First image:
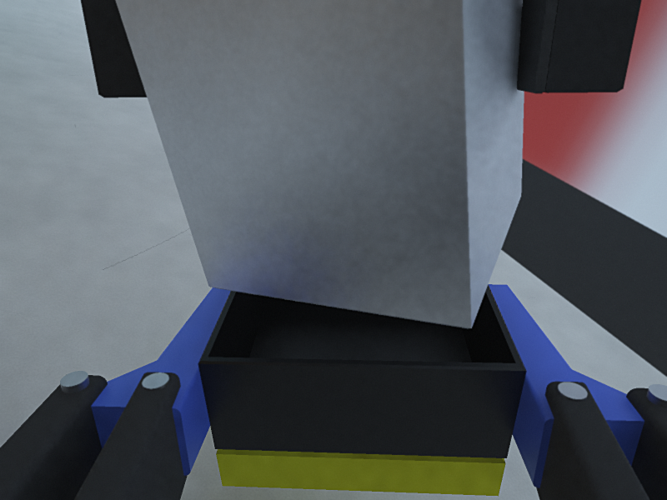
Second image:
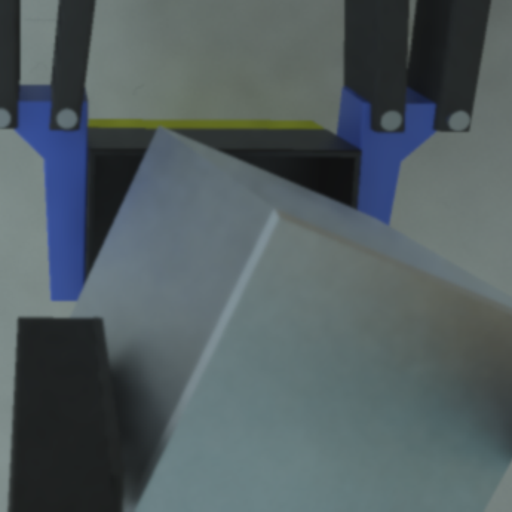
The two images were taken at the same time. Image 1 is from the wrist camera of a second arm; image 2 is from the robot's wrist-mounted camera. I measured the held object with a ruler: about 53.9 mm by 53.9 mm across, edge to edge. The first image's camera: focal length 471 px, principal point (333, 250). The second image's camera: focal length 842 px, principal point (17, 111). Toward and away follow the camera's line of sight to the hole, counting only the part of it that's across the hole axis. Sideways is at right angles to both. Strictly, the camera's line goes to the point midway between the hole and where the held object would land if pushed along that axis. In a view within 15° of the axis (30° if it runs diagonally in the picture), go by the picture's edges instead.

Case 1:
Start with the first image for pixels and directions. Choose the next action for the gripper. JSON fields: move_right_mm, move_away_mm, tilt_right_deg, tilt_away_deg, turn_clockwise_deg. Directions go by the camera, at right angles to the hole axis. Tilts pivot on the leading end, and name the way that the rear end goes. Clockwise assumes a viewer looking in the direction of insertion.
{"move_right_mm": -3.9, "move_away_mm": 4.0, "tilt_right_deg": 8, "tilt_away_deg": 0, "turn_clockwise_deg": -24}
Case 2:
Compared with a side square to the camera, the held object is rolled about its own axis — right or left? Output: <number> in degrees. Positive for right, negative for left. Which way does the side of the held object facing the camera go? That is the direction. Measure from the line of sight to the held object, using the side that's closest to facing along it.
-25
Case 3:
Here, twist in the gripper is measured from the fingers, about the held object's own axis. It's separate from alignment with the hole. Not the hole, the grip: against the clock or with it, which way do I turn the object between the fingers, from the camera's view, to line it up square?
against
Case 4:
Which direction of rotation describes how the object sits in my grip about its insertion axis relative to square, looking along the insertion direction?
Clockwise
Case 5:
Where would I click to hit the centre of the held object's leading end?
(377, 241)
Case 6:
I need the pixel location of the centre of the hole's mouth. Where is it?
(359, 279)
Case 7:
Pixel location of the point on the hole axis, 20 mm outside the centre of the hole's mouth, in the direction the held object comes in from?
(360, 204)
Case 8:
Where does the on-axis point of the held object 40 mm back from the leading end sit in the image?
(353, 52)
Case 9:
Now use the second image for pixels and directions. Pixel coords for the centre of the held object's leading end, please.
(214, 282)
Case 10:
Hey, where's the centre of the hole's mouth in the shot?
(219, 278)
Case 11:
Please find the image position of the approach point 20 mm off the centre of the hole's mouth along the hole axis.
(238, 314)
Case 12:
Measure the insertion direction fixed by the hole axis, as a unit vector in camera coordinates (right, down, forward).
[0.03, -0.18, 0.98]
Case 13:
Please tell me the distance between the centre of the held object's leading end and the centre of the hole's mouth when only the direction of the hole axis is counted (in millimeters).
12.8 mm
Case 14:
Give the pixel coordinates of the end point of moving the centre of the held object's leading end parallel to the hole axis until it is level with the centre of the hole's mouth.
(203, 262)
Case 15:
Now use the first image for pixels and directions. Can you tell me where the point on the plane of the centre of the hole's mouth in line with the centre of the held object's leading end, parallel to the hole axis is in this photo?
(375, 288)
